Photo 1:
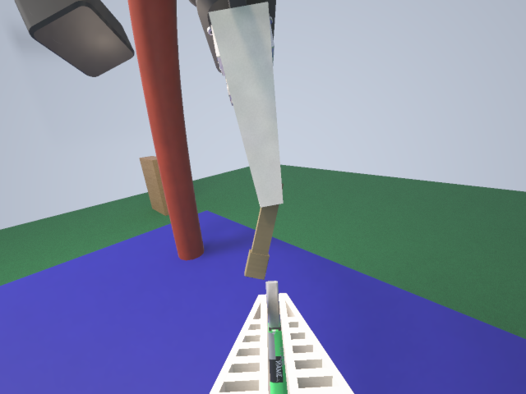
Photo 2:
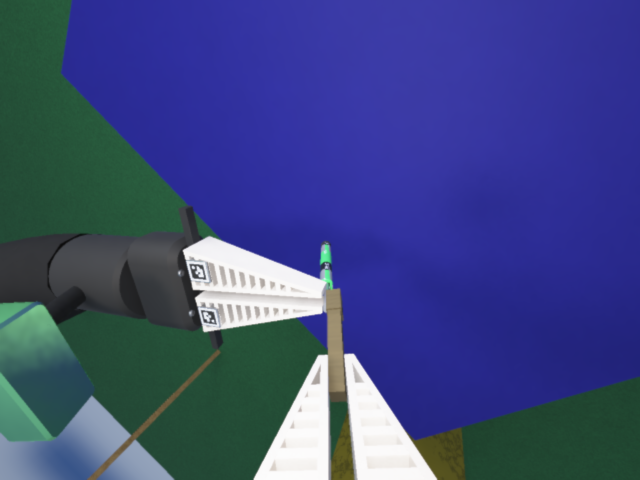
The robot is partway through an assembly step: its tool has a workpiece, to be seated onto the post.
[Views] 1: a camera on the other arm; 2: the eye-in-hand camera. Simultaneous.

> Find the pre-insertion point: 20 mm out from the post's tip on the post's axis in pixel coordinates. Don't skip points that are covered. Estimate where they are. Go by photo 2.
(326, 327)

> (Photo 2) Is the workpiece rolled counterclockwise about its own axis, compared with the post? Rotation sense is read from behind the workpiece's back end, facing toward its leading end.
yes

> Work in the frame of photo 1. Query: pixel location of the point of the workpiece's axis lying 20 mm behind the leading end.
(261, 244)

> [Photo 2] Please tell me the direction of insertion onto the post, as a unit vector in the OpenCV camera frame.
[0.02, -0.38, 0.93]

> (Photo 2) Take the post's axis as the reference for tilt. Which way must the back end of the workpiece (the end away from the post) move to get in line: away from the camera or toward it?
Toward it

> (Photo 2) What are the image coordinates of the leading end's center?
(334, 295)

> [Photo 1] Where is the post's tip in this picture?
(271, 282)

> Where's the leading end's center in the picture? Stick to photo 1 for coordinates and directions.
(254, 275)

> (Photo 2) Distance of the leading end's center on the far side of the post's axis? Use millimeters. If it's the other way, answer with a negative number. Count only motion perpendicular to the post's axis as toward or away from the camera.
-10.7

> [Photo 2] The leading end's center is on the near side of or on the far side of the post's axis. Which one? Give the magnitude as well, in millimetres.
near side, 10.7 mm

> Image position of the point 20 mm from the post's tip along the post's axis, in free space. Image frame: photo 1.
(269, 249)

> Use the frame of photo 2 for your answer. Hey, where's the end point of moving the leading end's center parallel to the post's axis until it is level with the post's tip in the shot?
(334, 293)

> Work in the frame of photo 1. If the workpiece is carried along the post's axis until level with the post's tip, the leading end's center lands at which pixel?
(254, 280)

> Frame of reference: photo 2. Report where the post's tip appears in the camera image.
(326, 307)

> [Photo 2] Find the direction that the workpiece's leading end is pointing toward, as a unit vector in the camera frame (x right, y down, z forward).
[0.01, -0.62, 0.79]

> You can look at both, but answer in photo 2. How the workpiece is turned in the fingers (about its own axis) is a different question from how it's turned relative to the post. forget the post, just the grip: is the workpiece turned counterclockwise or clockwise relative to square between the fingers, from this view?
counterclockwise
